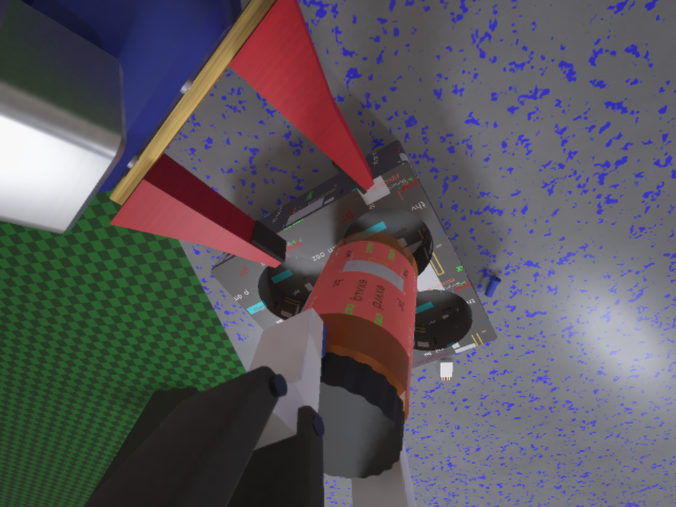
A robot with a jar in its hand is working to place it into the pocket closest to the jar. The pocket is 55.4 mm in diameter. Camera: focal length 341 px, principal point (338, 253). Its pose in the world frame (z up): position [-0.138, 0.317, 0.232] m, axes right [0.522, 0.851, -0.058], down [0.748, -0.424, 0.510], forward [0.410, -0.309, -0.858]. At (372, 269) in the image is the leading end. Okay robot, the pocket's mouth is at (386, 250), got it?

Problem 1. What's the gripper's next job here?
Swing the jar's back end 9.9° right and 2.5° farther from the camera, pivoting on its leading end. Move the jar 0.0095 m right and 0.0035 m closer to the camera. Then push it straight in.
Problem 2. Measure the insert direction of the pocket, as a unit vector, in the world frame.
[0.00, 0.00, -1.00]
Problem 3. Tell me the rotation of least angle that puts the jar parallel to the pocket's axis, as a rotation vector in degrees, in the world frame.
[-8, 6, 0]
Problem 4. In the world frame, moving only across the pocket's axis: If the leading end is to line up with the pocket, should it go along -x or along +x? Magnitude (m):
0.0006 m +x
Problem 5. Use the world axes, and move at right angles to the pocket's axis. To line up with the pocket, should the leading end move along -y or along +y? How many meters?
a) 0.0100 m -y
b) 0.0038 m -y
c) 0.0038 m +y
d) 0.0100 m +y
d
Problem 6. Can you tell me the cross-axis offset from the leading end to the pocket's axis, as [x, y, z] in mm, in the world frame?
[0.6, 10.0, 0.0]
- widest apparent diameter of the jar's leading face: 82 px
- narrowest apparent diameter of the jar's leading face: 68 px
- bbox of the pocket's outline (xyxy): [341, 208, 433, 287]
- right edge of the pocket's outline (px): (433, 246)
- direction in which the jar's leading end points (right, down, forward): [0.23, -0.48, 0.85]
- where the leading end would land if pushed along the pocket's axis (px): (371, 256)
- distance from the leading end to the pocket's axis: 0.0101 m
